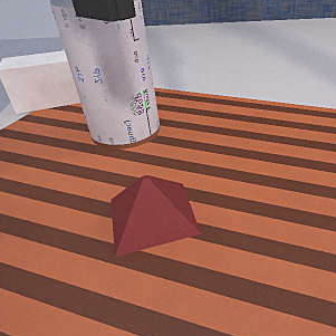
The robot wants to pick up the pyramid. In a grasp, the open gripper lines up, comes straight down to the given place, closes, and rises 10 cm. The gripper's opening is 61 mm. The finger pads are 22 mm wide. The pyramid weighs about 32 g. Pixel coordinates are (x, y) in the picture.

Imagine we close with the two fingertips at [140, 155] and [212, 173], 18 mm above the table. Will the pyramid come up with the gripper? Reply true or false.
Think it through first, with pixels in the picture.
Way in: clear.
Between the pads: nothing. They close 8 mm short of it.
Answer: false
